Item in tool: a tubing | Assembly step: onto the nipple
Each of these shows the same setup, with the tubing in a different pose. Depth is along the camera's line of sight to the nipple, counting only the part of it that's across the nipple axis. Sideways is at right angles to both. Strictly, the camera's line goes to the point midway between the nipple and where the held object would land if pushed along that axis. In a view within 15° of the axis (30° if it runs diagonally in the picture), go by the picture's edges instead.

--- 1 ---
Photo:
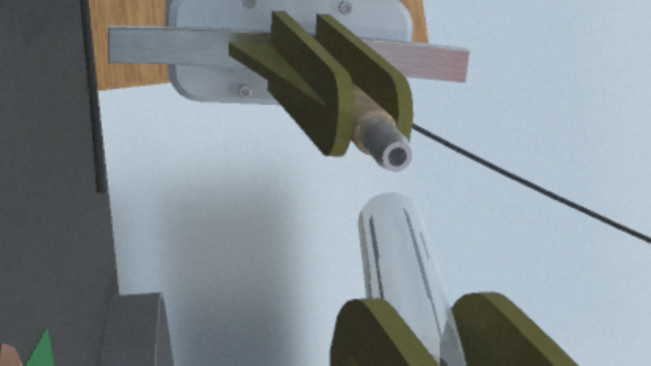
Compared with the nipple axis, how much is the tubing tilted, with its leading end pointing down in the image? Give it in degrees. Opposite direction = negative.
0
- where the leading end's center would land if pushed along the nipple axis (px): (384, 215)

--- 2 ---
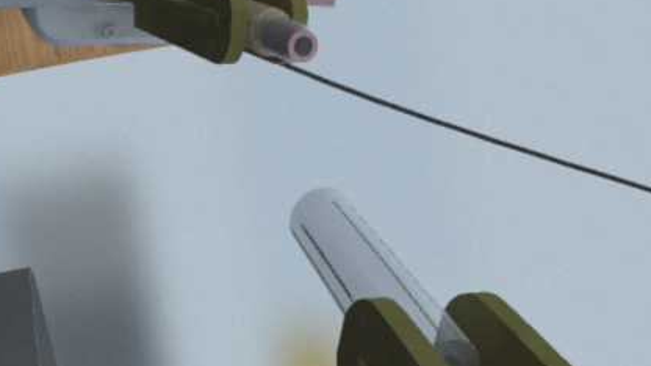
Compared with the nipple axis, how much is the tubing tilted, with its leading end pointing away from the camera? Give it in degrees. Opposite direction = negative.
6
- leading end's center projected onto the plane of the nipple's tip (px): (304, 202)

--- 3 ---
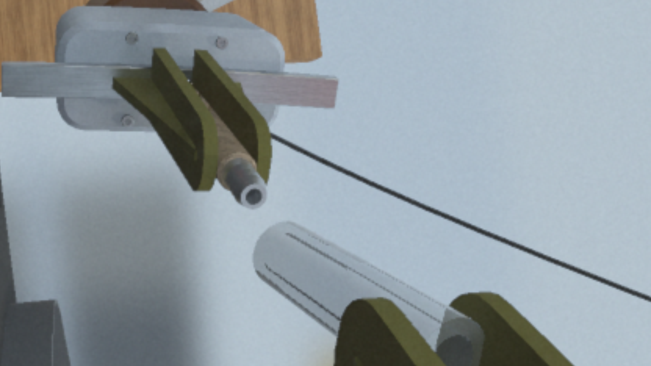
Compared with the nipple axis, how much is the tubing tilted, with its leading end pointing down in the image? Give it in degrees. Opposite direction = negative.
11
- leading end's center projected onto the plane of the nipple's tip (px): (248, 201)

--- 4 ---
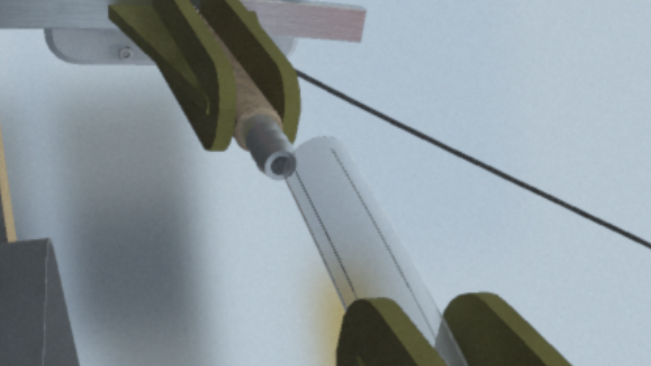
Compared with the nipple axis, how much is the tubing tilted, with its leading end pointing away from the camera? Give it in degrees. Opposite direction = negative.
-10
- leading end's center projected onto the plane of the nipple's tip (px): (313, 160)

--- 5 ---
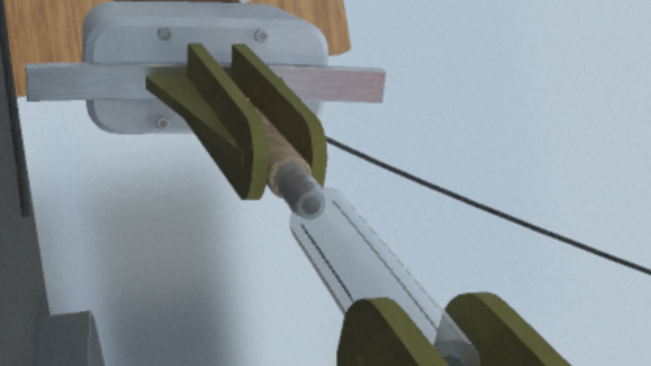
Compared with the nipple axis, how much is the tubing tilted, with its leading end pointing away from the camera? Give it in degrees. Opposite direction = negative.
0
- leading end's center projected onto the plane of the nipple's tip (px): (311, 205)

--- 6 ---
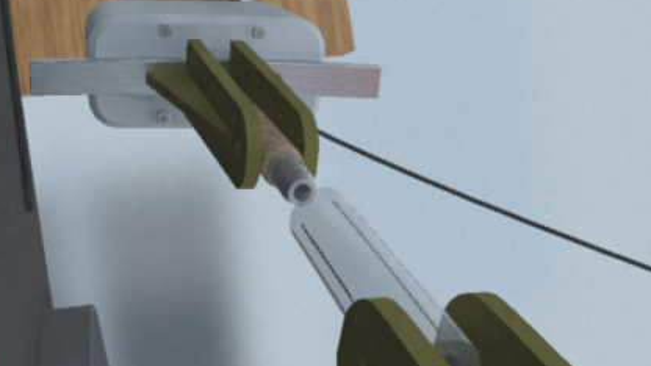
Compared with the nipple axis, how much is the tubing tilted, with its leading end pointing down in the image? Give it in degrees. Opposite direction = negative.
0
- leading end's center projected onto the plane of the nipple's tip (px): (302, 193)
